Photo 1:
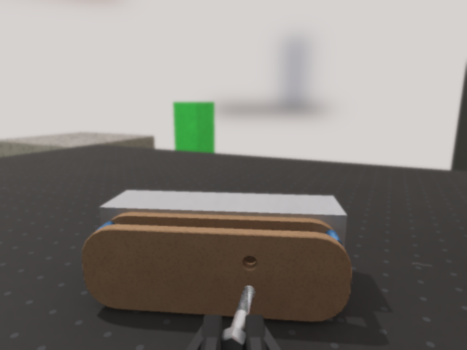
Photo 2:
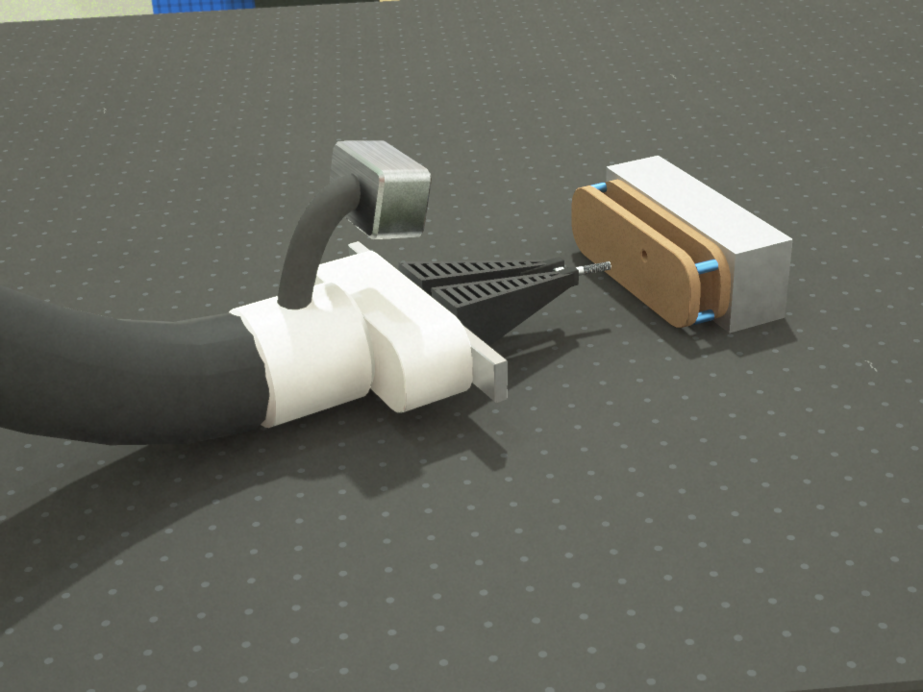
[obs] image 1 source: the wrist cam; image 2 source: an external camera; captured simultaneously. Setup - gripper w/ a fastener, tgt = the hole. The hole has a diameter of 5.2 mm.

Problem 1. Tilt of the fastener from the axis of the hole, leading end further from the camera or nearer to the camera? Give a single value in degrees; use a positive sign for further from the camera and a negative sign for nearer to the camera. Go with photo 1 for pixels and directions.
-0.6
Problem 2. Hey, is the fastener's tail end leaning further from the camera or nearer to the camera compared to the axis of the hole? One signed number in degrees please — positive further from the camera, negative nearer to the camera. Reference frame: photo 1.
+0.6
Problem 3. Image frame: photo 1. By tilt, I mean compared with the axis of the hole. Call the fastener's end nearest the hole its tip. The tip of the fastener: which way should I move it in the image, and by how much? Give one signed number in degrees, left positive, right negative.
6.5°
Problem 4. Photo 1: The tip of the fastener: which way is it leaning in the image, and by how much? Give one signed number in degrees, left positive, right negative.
-6.5°
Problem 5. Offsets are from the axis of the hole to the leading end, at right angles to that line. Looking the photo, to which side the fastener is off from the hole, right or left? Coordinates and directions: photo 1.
Right
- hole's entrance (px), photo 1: (249, 263)
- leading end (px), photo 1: (249, 290)
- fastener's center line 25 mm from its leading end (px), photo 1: (233, 344)
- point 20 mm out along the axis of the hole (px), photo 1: (246, 292)
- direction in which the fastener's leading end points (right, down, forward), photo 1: [0.22, -0.21, 0.95]
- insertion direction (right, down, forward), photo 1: [0.10, -0.21, 0.97]
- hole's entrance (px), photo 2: (643, 255)
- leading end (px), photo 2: (609, 265)
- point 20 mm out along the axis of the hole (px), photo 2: (606, 265)
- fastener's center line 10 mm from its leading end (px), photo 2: (589, 269)
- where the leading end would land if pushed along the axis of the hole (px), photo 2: (644, 256)
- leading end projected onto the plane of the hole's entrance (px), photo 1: (251, 263)
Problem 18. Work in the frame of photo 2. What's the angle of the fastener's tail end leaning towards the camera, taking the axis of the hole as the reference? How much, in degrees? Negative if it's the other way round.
-5.7
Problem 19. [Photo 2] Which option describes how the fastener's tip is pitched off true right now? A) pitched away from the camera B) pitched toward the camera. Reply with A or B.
B
